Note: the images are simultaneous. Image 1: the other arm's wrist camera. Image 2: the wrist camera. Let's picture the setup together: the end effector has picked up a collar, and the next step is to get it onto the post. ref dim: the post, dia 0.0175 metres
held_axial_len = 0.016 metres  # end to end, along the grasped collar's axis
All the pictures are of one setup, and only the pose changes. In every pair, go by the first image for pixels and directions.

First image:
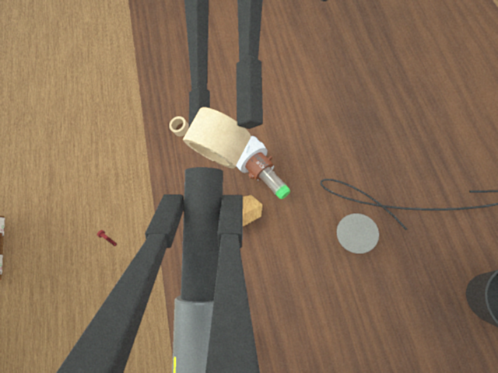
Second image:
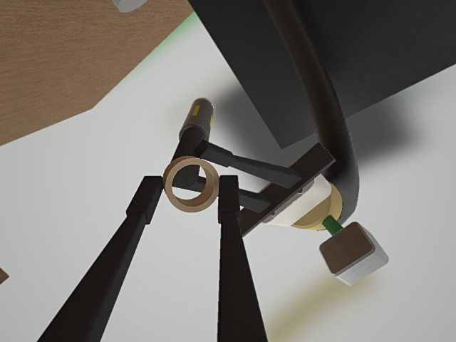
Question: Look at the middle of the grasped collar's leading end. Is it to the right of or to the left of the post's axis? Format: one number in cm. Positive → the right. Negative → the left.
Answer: 0.20
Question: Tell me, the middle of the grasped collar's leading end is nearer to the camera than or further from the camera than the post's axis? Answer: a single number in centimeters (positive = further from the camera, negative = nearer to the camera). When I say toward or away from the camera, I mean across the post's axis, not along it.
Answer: -0.30
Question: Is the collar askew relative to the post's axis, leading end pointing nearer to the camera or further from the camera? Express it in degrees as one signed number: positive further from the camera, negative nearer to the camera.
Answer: 5
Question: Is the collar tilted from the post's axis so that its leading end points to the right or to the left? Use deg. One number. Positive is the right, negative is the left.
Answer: -27
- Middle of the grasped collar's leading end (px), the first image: x=209, y=154
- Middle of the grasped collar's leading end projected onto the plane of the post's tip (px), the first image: x=208, y=169
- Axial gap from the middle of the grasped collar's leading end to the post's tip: 0.72 cm

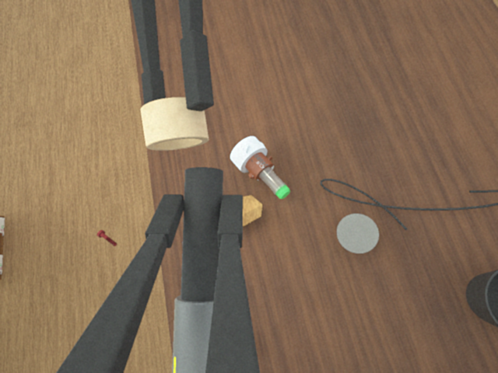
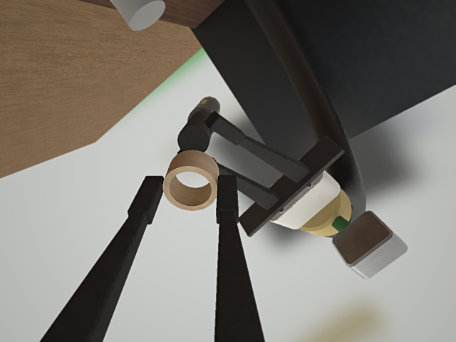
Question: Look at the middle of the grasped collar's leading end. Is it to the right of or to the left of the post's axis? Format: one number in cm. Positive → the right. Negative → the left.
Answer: -1.17
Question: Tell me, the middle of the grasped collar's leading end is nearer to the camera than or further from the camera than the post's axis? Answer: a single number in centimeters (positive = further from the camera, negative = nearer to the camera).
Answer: -0.83
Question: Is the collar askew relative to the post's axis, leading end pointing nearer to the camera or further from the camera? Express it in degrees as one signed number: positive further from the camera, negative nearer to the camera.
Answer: 6
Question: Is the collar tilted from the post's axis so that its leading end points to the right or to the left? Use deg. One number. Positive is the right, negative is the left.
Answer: 10
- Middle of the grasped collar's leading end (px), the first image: x=178, y=144
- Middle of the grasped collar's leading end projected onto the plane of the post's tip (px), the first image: x=177, y=166
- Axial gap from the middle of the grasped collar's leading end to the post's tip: 0.97 cm

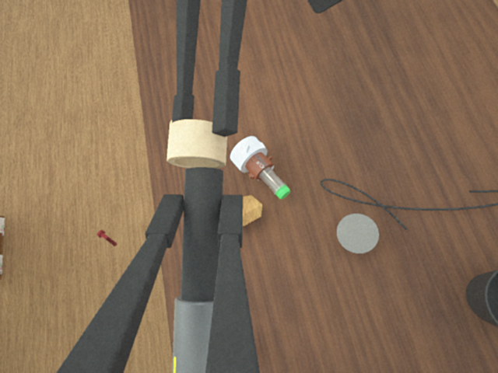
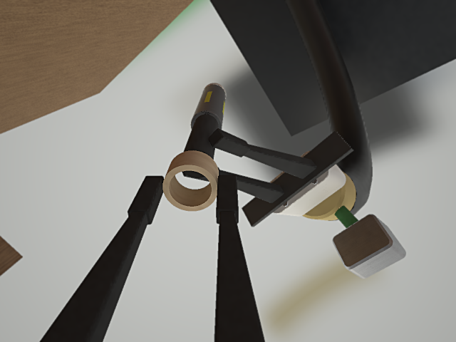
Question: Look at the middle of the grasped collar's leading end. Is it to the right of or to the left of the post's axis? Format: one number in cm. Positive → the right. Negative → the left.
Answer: -0.35
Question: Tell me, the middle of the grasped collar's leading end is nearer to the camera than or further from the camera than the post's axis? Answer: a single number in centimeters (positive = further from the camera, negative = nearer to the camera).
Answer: -0.10
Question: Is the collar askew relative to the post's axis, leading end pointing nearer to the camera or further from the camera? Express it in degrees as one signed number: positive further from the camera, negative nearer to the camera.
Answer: 1
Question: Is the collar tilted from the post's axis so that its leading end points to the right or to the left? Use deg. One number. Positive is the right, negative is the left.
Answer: -2
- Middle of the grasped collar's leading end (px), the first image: x=196, y=163
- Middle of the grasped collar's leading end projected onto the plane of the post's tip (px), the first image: x=196, y=170
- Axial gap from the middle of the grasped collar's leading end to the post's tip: 0.32 cm

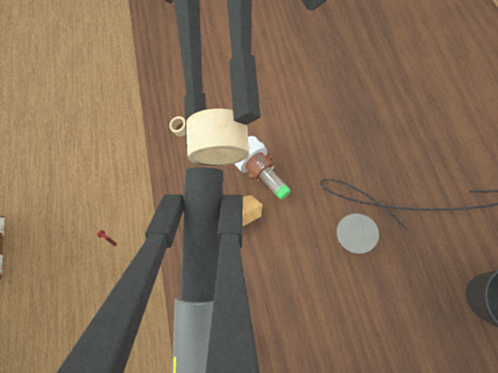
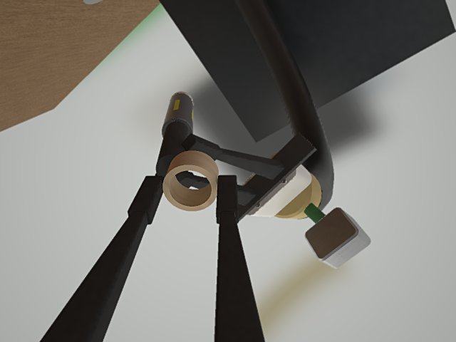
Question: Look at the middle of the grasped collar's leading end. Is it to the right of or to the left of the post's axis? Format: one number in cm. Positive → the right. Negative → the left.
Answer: 0.64
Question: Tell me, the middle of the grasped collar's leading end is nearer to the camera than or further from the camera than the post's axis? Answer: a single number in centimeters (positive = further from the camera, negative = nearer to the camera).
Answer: -0.98
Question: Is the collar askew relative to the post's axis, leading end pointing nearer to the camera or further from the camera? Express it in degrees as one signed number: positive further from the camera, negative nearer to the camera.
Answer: -5
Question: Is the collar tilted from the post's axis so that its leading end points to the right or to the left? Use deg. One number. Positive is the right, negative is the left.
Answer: 4
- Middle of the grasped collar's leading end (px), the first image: x=219, y=157
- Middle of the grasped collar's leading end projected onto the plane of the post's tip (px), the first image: x=218, y=166
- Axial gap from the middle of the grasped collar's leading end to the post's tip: 0.43 cm
